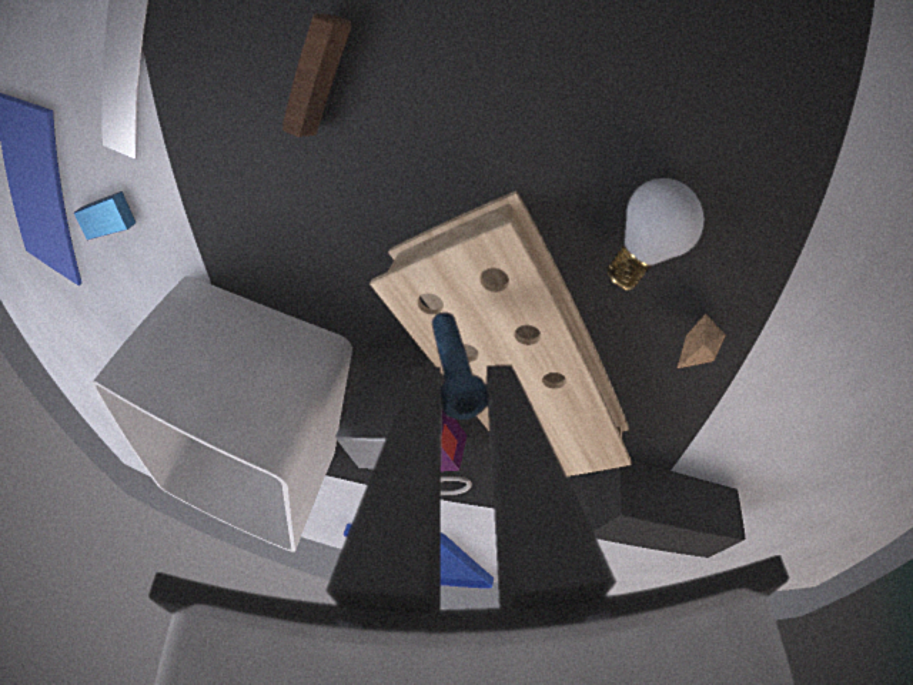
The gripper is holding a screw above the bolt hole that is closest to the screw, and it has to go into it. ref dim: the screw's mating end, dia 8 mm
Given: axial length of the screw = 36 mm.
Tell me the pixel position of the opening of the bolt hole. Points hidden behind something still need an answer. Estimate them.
(430, 304)
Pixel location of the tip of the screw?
(443, 321)
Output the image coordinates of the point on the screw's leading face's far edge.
(440, 330)
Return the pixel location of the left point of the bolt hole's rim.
(417, 299)
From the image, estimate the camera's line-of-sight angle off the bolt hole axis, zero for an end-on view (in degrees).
40.9°
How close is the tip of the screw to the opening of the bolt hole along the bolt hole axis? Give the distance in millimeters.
11.2 mm
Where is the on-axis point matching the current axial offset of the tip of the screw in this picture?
(422, 325)
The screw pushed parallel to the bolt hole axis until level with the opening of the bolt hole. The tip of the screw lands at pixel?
(450, 299)
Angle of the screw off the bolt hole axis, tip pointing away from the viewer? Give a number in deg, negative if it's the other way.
9.8
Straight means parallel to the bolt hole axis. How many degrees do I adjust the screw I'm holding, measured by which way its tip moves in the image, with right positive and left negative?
19.7°
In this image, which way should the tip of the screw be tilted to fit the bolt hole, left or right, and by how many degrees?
Right, 19.7 degrees
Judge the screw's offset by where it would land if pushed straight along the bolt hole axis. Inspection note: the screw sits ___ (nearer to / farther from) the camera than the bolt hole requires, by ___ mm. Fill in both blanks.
Nearer to, 4.8 mm
